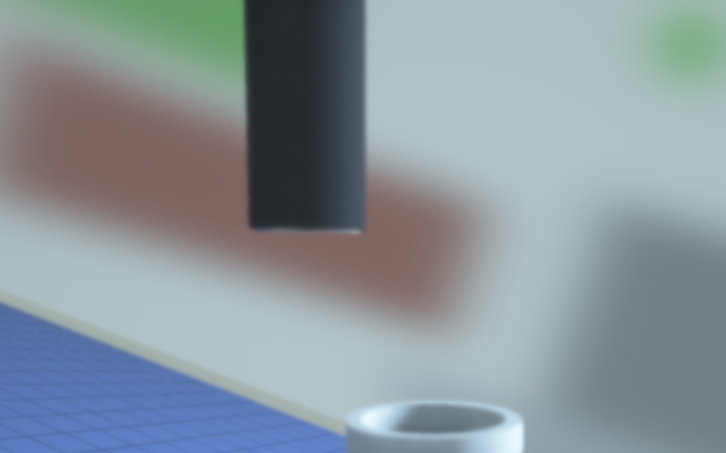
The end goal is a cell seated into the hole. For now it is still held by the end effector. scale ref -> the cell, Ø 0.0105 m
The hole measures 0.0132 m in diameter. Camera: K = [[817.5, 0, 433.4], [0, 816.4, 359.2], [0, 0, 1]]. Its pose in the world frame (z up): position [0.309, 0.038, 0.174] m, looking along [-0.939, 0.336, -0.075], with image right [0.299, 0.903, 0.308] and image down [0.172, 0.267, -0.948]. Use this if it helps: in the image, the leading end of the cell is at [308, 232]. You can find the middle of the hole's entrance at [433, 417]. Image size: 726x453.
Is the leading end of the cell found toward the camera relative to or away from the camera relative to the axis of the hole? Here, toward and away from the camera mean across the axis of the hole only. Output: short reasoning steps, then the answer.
Tip at [308, 232], hole at [433, 417]
Gap along the axis ≈ 16.9 mm
Pushed straight in, it lands at [312, 414]
Its miss has a component of 4.9 px away from the camera
Scale that way ≈ 2.28 px/mm
Offset = 4.9 / 2.28 = 2.1 mm
Answer: Away

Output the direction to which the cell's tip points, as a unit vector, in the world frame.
[0.03, 0.30, -0.95]

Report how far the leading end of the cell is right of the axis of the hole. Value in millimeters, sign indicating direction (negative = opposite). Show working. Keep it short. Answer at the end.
Tip at [308, 232], hole at [433, 417]
Gap along the axis ≈ 16.9 mm
Pushed straight in, it lands at [312, 414]
Its miss has a component of 121.7 px left
Scale that way ≈ 10.85 px/mm
Offset = 121.7 / 10.85 = 11.2 mm
Answer: -11.2

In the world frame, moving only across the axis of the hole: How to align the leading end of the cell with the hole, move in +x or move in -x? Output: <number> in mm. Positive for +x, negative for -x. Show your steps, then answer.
Move right ≈ 11.2 mm, along [0.22, 0.92, 0.31]
Move away from the camera ≈ -2.2 mm, along [-0.97, 0.22, 0.04]
x: 11.2 × 0.22 + -2.2 × -0.97 = 4.6 mm
Answer: 4.6

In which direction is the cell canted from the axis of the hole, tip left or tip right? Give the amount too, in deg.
Left, 1°

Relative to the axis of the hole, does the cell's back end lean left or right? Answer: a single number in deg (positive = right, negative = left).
1

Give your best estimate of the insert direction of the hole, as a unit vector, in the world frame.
[0.04, 0.31, -0.95]
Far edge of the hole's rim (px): [428, 403]
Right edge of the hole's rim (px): [505, 416]
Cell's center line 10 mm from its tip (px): [306, 117]
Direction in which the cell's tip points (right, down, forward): [-0.01, 0.99, 0.14]
